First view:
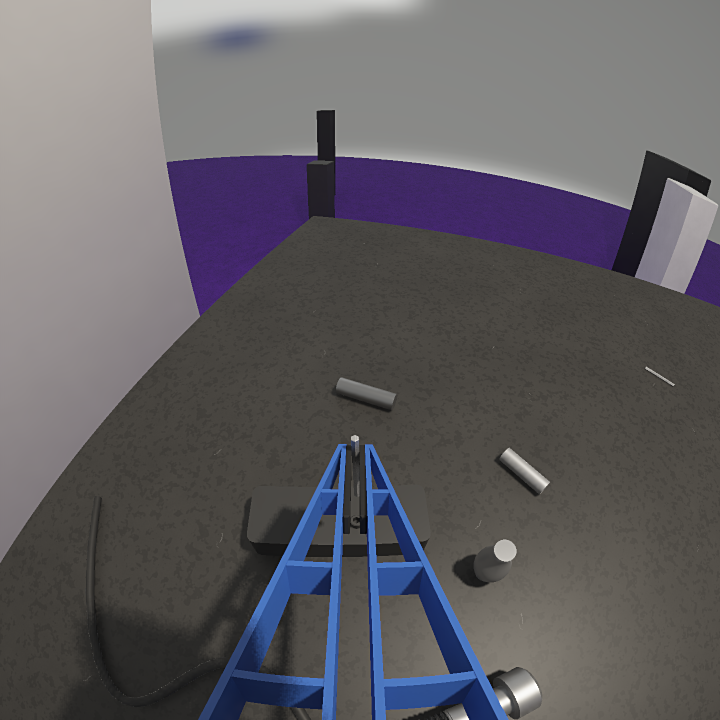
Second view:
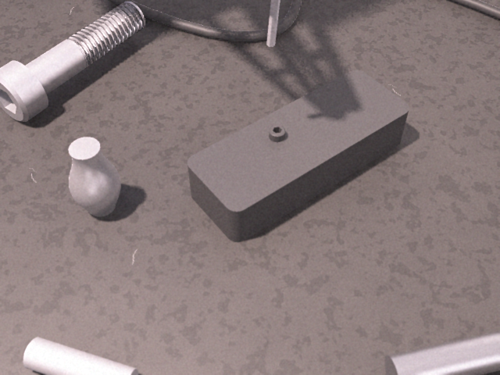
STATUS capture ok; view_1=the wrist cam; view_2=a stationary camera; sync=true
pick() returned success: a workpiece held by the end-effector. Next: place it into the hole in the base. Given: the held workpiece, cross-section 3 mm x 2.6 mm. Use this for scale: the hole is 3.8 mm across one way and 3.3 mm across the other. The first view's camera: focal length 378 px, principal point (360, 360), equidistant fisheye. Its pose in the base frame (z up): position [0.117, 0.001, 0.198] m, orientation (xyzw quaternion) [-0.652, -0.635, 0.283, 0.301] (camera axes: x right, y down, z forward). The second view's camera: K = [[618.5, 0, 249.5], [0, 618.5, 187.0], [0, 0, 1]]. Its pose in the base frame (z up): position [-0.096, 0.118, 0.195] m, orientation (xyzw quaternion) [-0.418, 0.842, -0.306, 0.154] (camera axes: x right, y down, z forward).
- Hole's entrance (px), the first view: (356, 520)
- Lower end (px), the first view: (357, 494)
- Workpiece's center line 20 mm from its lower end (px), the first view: (356, 465)
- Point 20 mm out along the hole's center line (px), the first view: (356, 502)
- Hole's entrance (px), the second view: (277, 130)
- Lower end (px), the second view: (270, 44)
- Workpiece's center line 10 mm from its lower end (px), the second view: (273, 21)
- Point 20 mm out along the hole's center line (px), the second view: (278, 91)
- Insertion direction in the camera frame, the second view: [0.00, 0.64, 0.77]
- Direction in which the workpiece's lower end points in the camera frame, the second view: [-0.06, 0.62, 0.78]
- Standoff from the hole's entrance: 37.6 mm
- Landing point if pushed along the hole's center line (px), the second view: (268, 122)
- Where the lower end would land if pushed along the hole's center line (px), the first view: (356, 529)

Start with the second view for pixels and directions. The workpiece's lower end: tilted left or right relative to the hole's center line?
Left

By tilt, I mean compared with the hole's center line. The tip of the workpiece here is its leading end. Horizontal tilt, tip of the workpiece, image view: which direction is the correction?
Right

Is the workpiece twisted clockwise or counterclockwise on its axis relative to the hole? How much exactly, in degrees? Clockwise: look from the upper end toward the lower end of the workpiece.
Unclear from this view: probably between 31.0 deg clockwise and 11.0 deg counterclockwise. A closer look or another angle would help.

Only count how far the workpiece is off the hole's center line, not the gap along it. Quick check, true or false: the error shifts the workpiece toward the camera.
False
